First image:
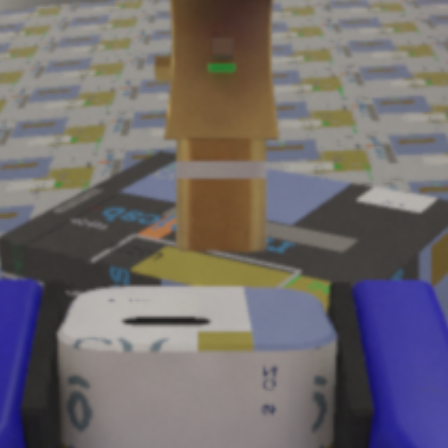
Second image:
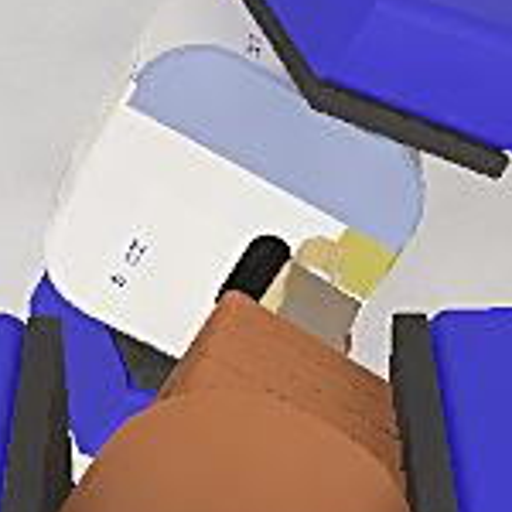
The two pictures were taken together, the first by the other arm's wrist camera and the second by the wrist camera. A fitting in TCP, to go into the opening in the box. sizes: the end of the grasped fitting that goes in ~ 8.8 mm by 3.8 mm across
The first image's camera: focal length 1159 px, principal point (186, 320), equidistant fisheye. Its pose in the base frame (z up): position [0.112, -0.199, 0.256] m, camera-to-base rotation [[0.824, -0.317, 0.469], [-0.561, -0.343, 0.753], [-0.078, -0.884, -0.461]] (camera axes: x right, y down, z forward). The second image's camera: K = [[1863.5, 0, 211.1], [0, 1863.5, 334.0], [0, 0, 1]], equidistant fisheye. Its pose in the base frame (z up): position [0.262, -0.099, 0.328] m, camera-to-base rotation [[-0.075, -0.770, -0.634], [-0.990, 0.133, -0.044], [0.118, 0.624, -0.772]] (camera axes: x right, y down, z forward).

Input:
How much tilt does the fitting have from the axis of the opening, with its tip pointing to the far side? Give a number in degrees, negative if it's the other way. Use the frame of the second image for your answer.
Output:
+3
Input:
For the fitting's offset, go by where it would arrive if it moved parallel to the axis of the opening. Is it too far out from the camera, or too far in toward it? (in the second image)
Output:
Too far in toward the camera, 3.9 mm.
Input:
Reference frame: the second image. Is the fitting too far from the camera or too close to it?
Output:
Too close to the camera, by 3.9 mm.
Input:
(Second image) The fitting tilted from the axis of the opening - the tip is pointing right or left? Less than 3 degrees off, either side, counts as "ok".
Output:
right
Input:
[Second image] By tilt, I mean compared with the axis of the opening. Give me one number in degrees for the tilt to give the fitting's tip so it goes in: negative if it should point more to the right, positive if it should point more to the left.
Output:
+6°
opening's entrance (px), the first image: (166, 321)
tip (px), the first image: (221, 250)
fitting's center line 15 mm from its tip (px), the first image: (221, 97)
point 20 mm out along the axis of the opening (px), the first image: (166, 121)
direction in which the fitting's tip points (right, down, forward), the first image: [0.00, 0.99, 0.13]
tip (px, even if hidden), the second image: (303, 279)
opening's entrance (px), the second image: (253, 278)
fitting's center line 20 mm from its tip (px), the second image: (273, 390)
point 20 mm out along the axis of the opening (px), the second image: (243, 395)
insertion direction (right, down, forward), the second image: [0.06, -0.47, 0.88]
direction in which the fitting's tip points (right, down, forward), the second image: [0.15, -0.42, 0.89]
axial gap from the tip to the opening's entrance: 7.5 mm
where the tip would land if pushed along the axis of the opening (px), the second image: (305, 240)
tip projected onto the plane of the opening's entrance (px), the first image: (220, 325)
